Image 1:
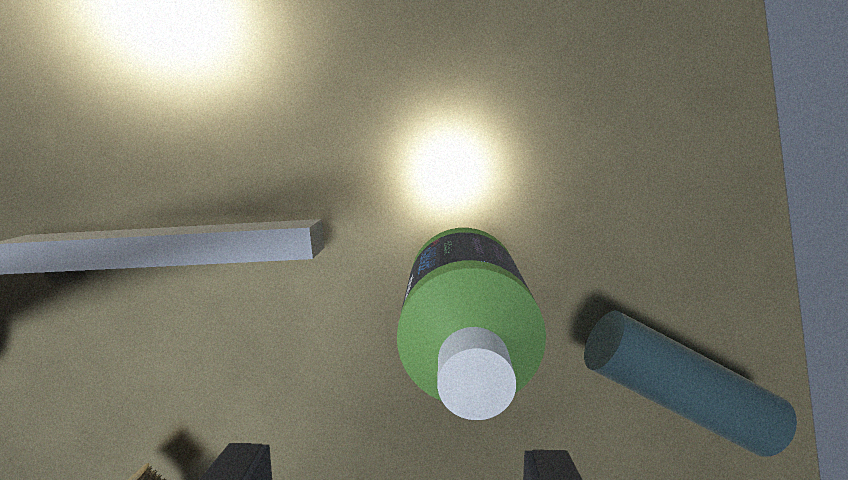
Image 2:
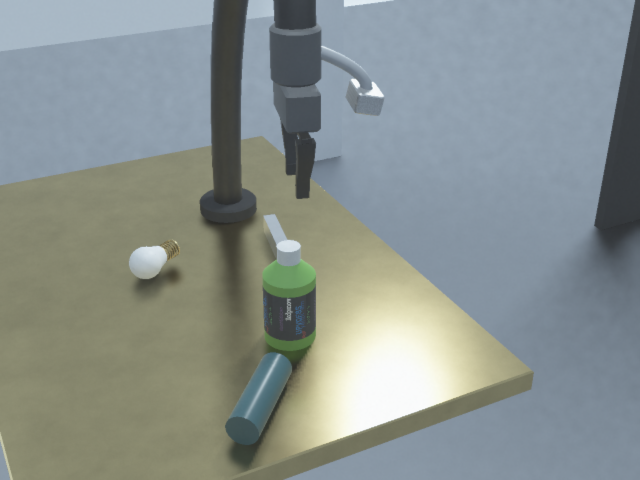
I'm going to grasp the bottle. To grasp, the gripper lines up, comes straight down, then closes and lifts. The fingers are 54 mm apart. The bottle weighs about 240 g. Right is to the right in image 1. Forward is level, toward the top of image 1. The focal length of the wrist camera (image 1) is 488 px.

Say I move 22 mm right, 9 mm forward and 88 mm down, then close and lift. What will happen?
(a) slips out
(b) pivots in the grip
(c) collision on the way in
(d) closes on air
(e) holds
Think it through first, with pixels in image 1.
Open fingertips: (405, 301) and (546, 302)
Their height above the table: 109 mm
Way in: clear.
Between the pads: nothing. They close 3 mm to the side of it.
Answer: d
